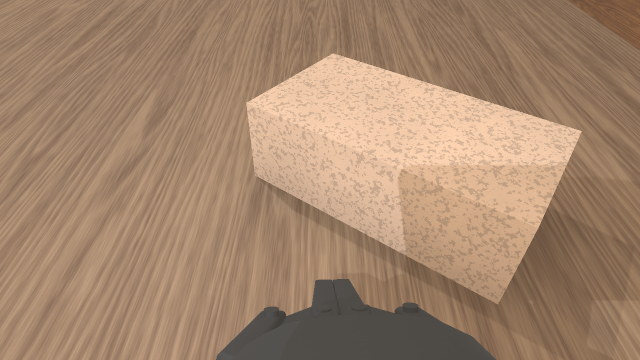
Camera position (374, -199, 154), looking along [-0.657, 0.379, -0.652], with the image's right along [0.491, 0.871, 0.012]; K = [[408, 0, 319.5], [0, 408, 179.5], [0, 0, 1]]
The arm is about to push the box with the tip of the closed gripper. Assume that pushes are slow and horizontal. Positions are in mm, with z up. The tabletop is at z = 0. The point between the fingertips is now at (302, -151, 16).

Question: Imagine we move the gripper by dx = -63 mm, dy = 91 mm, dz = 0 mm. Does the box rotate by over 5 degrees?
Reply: Yes

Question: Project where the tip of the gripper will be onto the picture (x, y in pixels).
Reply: (413, 150)

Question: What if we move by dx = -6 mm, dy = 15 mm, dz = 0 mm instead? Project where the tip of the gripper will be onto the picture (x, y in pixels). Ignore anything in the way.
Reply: (357, 277)

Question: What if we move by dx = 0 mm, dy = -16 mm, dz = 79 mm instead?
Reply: (287, 149)
